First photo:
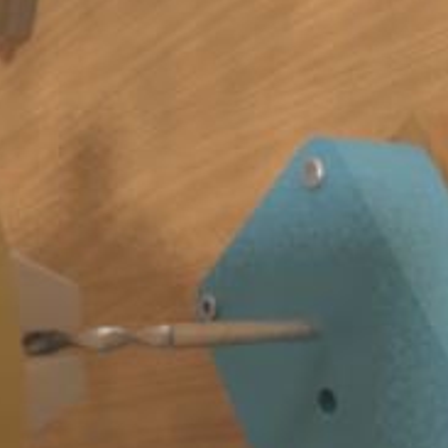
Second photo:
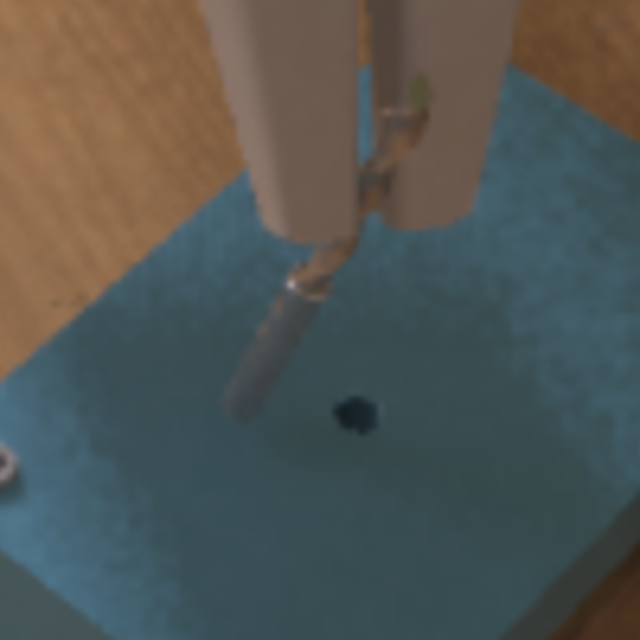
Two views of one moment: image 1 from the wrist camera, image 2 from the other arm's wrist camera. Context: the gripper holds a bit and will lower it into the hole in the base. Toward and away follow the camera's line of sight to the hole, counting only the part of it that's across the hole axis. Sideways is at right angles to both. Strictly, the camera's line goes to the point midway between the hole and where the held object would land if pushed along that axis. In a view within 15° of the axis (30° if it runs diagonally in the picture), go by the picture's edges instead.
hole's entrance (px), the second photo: [359, 414]
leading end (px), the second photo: [239, 406]
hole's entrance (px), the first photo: [326, 402]
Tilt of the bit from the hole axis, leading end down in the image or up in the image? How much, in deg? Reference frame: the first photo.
1 degree down
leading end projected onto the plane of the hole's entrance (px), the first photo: [329, 328]
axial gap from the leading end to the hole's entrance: 2 mm
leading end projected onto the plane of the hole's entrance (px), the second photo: [235, 420]
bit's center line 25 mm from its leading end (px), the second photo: [318, 268]
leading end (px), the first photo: [318, 329]
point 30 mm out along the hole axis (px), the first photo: [147, 423]
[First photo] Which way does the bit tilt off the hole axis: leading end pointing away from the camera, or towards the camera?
towards
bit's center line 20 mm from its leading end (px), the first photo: [188, 335]
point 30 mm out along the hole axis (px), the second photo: [446, 191]
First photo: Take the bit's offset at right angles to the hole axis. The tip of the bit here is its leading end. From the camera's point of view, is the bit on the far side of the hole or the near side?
The near side
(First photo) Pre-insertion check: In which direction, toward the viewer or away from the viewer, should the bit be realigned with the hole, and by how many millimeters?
Away from the viewer, 2 mm
